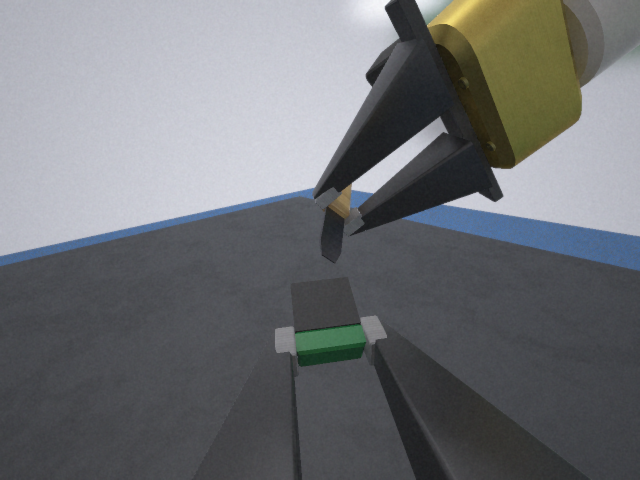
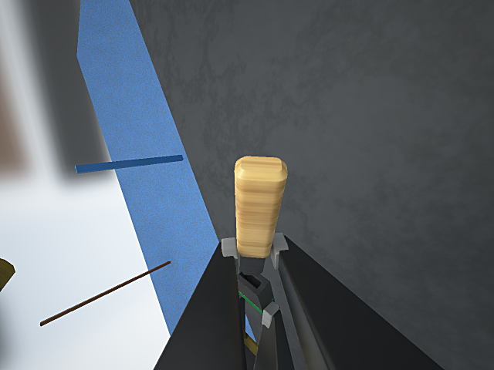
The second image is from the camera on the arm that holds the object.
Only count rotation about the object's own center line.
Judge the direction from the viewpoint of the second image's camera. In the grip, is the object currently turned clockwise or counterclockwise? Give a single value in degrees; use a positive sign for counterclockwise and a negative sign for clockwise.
-11.3
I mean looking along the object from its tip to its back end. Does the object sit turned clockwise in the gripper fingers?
no
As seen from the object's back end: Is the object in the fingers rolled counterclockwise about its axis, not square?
no
